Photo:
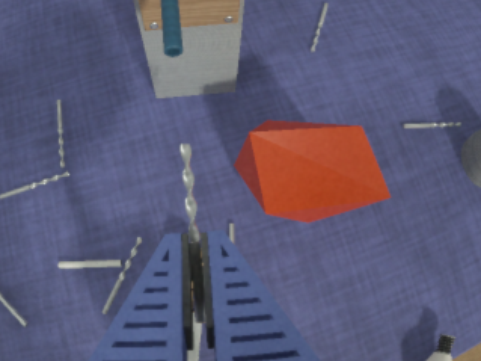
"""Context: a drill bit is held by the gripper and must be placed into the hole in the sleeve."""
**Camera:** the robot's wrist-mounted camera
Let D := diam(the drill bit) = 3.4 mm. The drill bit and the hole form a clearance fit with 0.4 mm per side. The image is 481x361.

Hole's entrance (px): [173, 52]
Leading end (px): [185, 144]
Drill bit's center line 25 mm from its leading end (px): [193, 227]
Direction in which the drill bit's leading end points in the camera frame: [-0.08, -0.97, 0.23]
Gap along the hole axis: 38 mm
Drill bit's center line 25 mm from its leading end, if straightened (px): [191, 226]
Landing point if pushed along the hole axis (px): [177, 42]
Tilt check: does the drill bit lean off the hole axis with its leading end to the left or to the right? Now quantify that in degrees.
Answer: Left, 1.1°
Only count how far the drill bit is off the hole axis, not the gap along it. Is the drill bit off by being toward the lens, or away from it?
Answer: Toward the lens, 6 mm.
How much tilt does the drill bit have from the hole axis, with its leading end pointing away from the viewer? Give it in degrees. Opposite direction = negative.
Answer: -7.2
